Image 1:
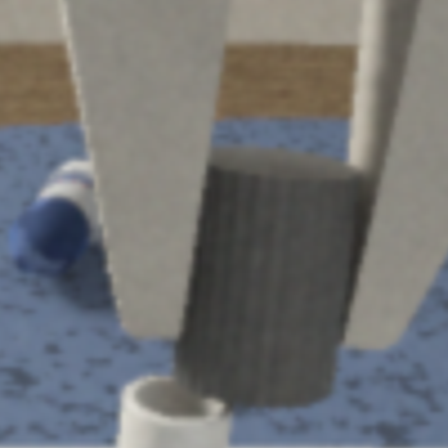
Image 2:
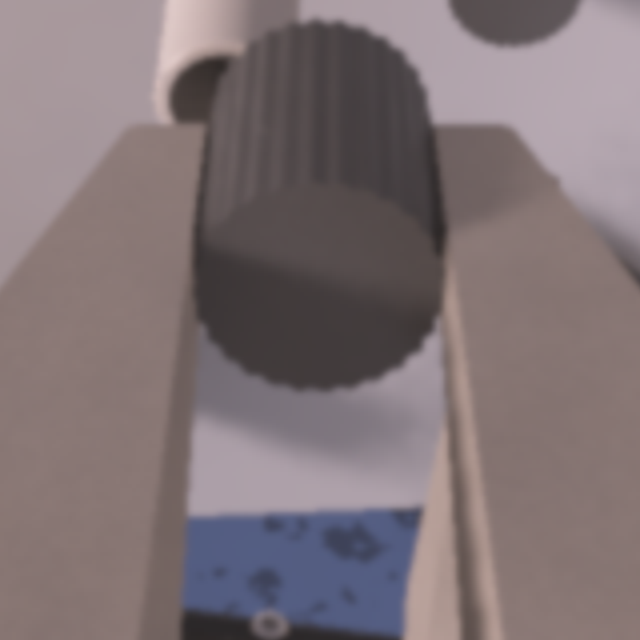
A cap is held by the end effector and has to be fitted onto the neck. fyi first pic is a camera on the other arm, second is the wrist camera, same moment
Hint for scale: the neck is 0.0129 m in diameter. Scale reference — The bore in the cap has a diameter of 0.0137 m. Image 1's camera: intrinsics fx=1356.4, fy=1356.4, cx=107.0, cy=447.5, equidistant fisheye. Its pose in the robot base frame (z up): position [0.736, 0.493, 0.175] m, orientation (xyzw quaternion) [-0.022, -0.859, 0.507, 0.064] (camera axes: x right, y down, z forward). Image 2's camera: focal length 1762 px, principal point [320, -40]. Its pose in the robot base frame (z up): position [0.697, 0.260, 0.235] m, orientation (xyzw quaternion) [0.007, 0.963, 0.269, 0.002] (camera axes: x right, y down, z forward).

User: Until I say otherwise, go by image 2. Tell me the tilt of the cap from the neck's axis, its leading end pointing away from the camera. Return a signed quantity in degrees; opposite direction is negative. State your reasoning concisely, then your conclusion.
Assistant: If it were straight, the cap would be seen about 36° from end-on
It's seen about 30° from end-on
Its rear end leans 36 - 30 = 6° toward the camera, so its leading end points away from the camera
Final answer: 6
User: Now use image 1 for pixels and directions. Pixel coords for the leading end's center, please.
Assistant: [252, 379]
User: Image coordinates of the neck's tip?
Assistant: [178, 398]
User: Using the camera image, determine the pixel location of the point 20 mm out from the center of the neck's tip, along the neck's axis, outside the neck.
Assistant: [198, 238]
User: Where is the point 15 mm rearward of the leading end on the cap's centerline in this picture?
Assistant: [266, 256]
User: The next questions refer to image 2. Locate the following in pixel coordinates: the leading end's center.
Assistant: [321, 115]
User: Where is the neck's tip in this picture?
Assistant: [226, 102]
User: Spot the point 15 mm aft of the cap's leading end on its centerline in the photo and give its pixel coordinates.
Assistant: [319, 209]
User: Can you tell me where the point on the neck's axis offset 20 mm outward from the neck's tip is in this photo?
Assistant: [214, 248]
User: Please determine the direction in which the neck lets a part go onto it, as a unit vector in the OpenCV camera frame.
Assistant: [0.00, -0.52, 0.86]
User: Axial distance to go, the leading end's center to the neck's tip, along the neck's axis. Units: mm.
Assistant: 2.6 mm
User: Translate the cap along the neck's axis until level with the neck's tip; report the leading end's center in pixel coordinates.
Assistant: [321, 97]
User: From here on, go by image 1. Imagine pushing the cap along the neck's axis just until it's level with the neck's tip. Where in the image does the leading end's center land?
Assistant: [249, 399]
